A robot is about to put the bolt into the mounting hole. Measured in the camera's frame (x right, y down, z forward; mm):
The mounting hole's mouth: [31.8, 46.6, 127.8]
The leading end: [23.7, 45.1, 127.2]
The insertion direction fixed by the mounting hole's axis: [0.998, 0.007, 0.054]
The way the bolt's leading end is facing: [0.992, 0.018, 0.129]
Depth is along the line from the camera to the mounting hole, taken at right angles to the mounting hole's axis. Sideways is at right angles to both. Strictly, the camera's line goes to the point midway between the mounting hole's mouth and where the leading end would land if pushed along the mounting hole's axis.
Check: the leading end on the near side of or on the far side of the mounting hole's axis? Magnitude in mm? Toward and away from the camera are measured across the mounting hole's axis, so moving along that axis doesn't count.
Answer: 1 mm to the near side
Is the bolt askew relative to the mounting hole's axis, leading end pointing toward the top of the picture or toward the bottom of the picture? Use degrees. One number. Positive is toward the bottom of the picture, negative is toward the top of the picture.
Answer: -1
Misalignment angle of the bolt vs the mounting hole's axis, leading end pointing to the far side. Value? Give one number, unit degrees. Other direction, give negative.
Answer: +4
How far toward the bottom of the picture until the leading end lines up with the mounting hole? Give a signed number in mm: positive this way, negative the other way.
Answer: +1
